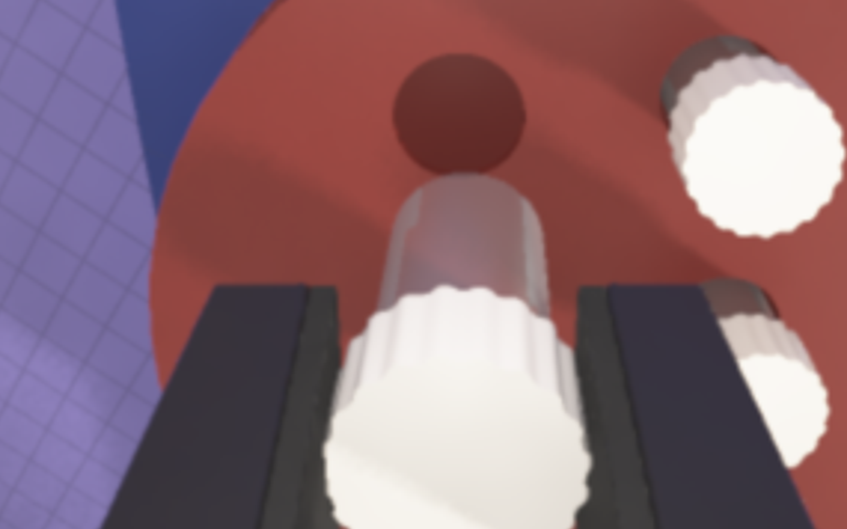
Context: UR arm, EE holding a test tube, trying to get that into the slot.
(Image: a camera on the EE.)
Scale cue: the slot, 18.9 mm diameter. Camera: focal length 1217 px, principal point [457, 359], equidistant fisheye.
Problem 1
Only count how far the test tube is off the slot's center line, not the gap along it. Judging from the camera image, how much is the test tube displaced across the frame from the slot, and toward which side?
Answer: 0.8 mm toward the right
